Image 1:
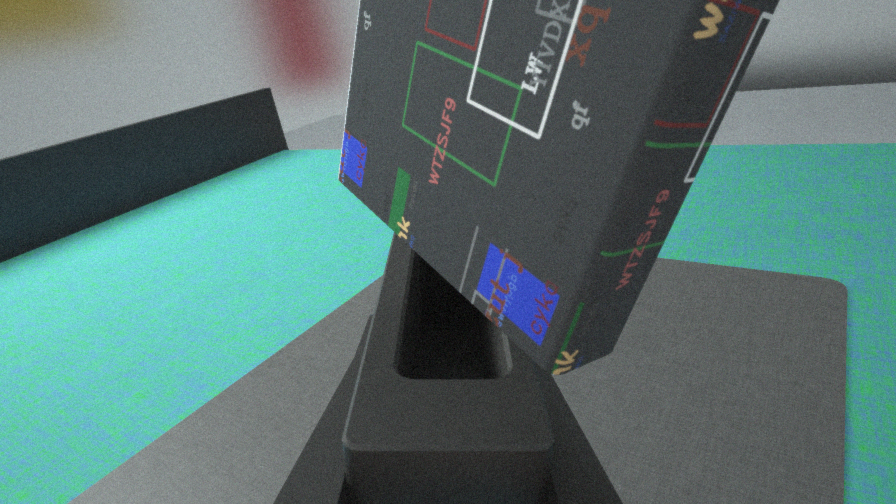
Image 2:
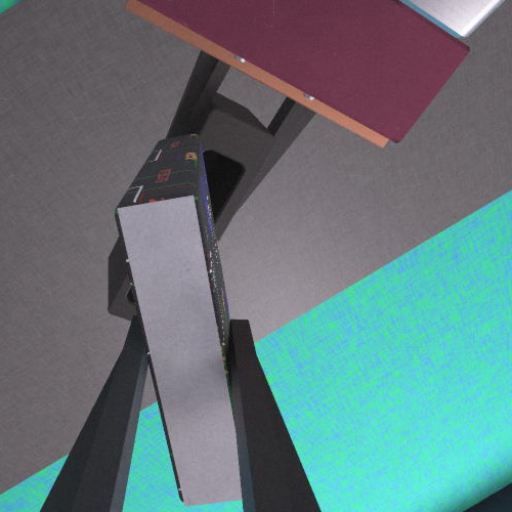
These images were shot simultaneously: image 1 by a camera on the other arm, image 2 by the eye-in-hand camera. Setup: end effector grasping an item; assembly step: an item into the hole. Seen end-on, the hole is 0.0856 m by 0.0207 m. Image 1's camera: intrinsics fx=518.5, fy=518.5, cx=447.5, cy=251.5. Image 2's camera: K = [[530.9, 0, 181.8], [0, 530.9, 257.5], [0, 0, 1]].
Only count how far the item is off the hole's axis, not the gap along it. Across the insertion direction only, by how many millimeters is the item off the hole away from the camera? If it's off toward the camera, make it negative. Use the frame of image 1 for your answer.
-9.0 mm
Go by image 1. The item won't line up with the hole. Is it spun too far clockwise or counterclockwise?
It's spun 37° too far counterclockwise.
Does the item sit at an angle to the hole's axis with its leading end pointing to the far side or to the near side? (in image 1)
Far side
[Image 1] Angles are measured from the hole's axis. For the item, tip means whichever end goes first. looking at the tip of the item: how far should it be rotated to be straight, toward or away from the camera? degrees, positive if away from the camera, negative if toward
-5°
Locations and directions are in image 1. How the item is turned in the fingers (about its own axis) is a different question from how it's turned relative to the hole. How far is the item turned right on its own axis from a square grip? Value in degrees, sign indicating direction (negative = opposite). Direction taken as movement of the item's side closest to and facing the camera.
12
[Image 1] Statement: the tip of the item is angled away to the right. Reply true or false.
false
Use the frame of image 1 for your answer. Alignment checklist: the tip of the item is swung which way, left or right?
left
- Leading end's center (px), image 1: (451, 249)
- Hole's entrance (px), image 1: (451, 271)
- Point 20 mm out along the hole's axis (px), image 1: (451, 196)
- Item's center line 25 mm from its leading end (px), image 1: (477, 147)
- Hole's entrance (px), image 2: (182, 237)
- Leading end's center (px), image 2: (194, 230)
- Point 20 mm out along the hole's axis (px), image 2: (187, 257)
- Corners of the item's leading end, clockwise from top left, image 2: (155, 140), (199, 132), (229, 311), (189, 317)
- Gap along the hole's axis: 10.0 mm
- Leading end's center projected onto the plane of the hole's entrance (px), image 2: (191, 221)
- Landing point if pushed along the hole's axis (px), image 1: (451, 287)
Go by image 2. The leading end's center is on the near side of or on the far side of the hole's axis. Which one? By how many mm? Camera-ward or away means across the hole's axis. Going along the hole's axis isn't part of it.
Near side, 6.7 mm
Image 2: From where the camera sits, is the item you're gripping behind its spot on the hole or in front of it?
In front
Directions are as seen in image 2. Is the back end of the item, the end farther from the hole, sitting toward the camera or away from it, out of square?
Toward the camera
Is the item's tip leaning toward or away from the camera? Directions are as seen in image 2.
It's leaning away from the camera.
